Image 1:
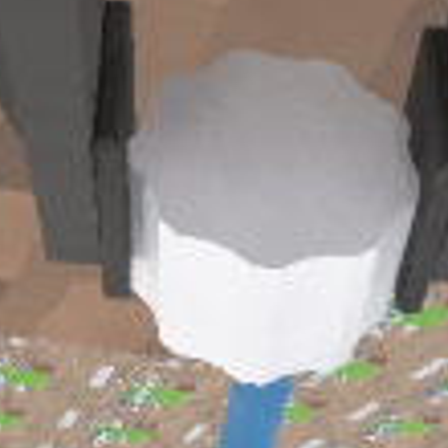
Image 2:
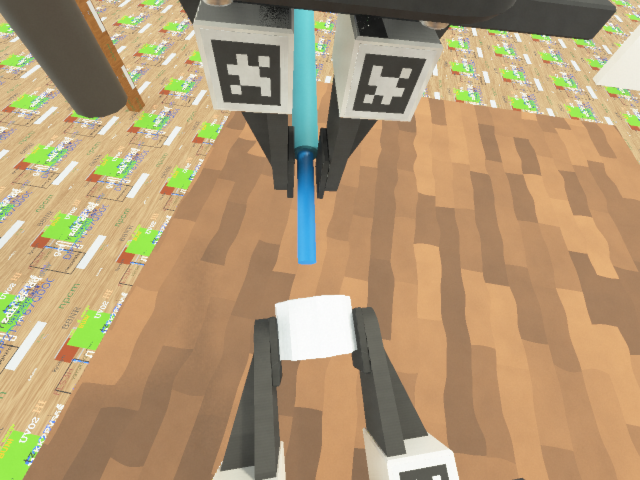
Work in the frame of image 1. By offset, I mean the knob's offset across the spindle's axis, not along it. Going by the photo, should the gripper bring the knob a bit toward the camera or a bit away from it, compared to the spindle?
A bit toward the camera, 3.5 mm.

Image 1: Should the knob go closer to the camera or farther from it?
Closer

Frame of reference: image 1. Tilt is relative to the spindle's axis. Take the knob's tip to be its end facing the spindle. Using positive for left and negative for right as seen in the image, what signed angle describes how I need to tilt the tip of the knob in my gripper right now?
4.5°

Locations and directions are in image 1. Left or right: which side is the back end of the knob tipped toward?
Left

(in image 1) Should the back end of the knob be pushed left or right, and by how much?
Right, 4.5°

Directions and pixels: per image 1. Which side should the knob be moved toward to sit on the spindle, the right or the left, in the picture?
right

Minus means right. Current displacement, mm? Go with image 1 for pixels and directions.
2.6 mm
